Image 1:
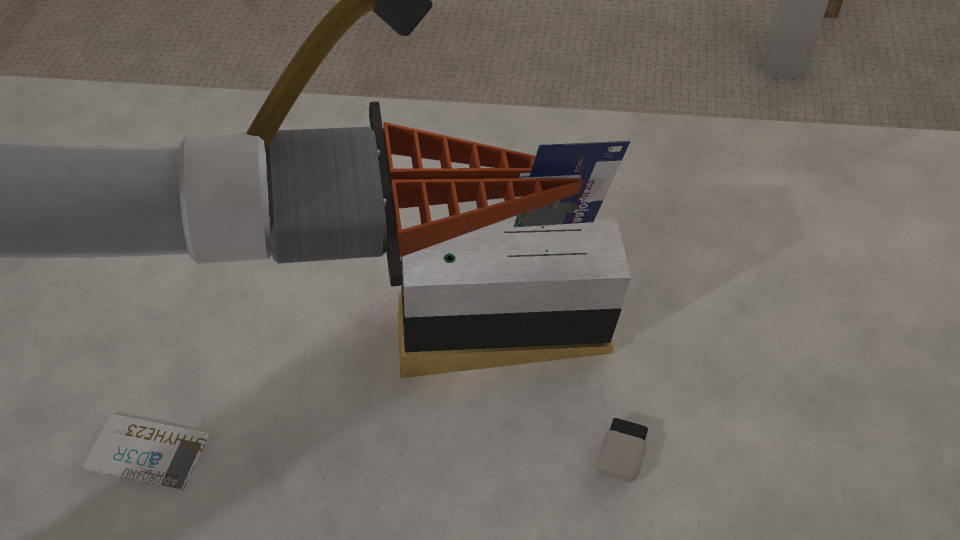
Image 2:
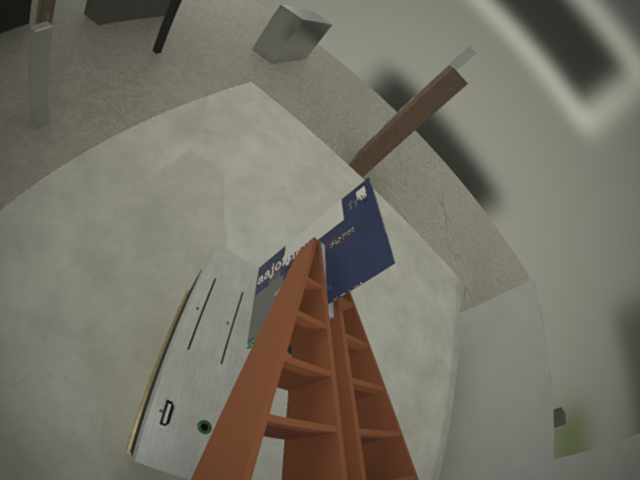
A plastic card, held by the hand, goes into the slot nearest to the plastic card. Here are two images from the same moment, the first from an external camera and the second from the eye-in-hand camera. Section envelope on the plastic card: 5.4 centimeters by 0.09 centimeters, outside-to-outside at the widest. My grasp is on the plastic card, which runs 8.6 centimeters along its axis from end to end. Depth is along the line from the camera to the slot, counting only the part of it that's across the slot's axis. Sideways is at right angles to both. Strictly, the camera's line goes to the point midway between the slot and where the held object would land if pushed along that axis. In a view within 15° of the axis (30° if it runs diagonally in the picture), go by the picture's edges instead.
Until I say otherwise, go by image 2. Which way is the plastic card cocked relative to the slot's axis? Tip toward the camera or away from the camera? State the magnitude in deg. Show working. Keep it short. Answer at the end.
If it were straight, the plastic card would be seen about 36° from end-on
It's seen about 43° from end-on
Its rear end leans 43 - 36 = 7° away from the camera, so its tip points toward the camera
Answer: 7 deg toward
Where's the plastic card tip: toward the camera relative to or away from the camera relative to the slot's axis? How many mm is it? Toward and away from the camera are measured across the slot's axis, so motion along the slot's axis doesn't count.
0.2 mm away
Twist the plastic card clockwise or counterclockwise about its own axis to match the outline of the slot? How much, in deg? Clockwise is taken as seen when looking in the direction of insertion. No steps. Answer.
5 deg clockwise
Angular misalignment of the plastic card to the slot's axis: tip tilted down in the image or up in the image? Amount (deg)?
5 deg up
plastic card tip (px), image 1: (553, 224)
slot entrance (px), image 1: (547, 254)
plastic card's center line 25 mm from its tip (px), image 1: (562, 203)
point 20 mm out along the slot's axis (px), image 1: (551, 236)
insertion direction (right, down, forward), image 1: [-0.06, 0.60, 0.79]
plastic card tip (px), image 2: (253, 304)
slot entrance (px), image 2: (232, 325)
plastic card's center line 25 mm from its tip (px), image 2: (281, 284)
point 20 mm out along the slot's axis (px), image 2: (244, 313)
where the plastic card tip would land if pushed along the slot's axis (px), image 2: (232, 325)
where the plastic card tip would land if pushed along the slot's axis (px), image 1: (547, 254)
